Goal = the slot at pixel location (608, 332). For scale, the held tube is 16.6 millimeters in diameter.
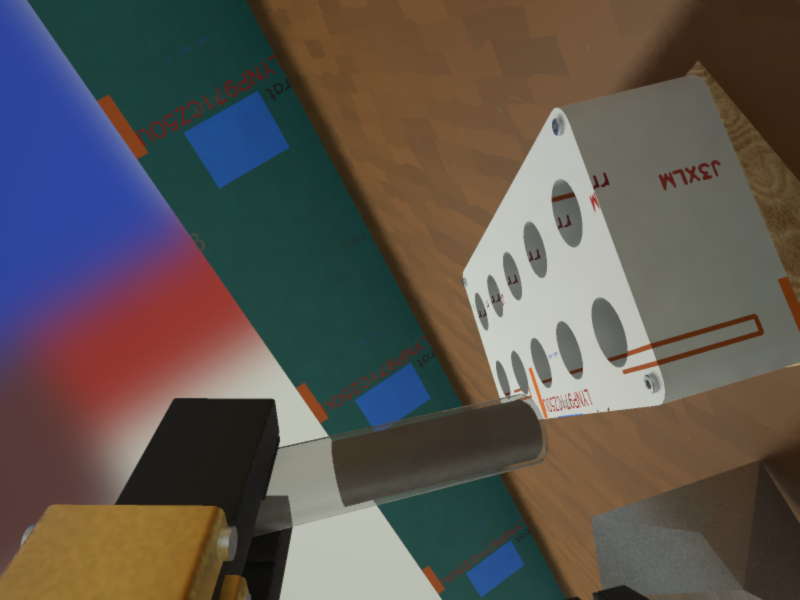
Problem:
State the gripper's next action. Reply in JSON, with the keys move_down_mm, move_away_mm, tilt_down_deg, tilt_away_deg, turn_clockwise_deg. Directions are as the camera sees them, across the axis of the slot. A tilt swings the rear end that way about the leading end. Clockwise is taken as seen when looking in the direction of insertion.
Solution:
{"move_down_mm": -17.4, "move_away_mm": 16.4, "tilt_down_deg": 3, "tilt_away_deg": 10, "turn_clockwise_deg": 0}
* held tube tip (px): [532, 427]
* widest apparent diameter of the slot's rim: 73 px
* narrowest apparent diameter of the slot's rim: 29 px
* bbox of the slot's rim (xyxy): [591, 297, 627, 367]
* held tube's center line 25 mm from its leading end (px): [432, 451]
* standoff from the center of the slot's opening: 32.2 mm
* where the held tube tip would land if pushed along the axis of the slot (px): [657, 390]
